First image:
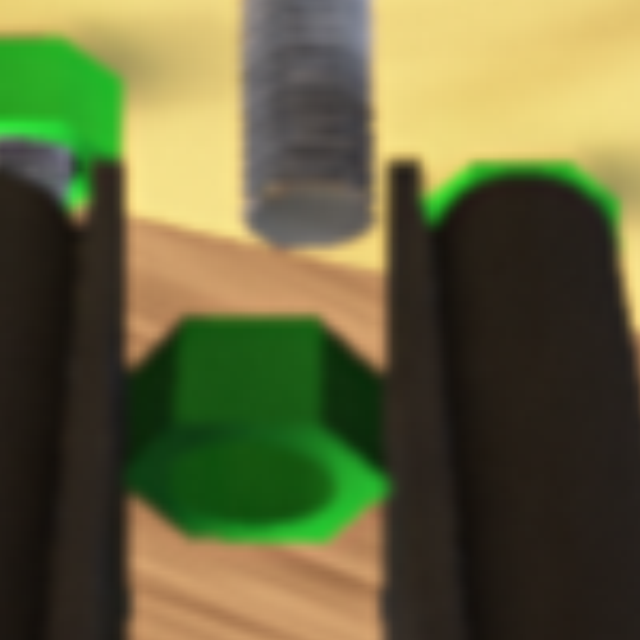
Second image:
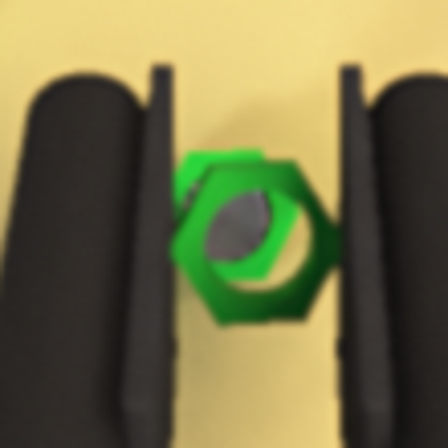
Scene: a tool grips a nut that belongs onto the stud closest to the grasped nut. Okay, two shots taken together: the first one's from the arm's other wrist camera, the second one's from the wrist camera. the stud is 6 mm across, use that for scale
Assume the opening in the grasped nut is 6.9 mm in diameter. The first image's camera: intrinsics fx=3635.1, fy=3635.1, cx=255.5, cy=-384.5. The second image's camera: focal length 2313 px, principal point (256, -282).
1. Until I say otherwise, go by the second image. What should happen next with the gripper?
Tilt the nut's rear end 3° left and 7° up in the image, pivoting on its leading end. Move the nut 2.2 mm left and 1.0 mm up in the image. Then slide it straight on.
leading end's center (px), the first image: (258, 371)
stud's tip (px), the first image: (309, 222)
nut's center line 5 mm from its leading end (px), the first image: (251, 482)
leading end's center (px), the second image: (255, 235)
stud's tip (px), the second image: (223, 218)
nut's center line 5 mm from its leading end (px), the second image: (259, 246)
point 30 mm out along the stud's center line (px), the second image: (215, 225)
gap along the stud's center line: 7.1 mm
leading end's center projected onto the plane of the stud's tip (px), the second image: (255, 233)
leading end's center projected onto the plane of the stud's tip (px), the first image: (258, 212)
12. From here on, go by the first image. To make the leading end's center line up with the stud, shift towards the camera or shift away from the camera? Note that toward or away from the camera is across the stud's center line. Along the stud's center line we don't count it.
away
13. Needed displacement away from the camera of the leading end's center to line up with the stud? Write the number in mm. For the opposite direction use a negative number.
1.0
